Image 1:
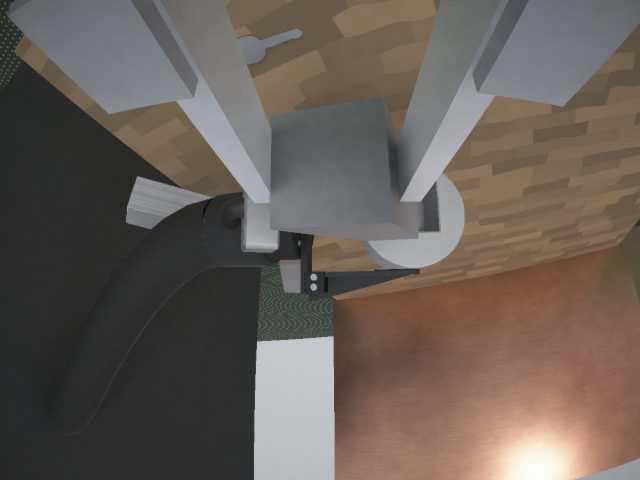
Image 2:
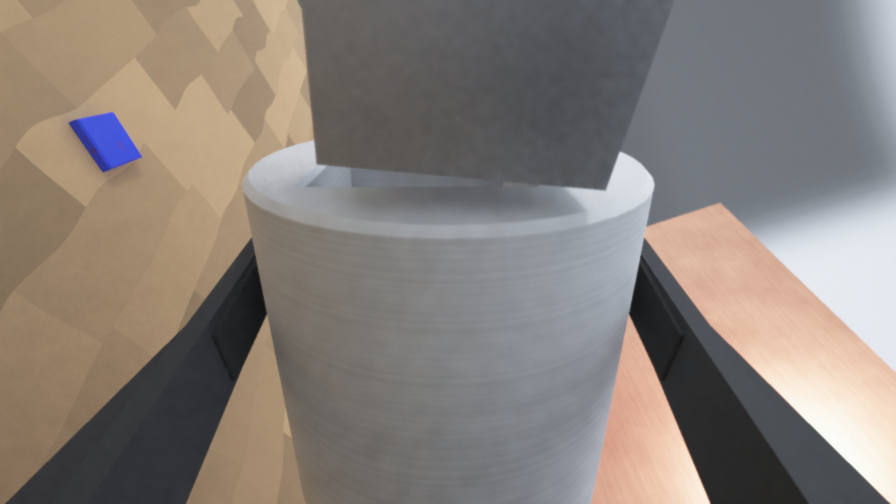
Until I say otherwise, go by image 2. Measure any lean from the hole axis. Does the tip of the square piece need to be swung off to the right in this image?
Yes.
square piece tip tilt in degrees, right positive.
-5
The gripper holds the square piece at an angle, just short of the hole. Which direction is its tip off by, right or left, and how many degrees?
Left, 5 degrees
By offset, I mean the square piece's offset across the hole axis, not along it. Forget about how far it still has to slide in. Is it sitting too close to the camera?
Yes
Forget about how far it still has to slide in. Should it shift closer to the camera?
No
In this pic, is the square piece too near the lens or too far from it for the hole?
Too near
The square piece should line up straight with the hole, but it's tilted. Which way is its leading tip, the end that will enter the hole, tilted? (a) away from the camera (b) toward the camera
a
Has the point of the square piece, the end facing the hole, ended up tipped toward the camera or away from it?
Away from it
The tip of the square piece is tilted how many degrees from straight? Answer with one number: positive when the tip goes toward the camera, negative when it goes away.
-14°
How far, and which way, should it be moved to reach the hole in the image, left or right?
7.3 mm left
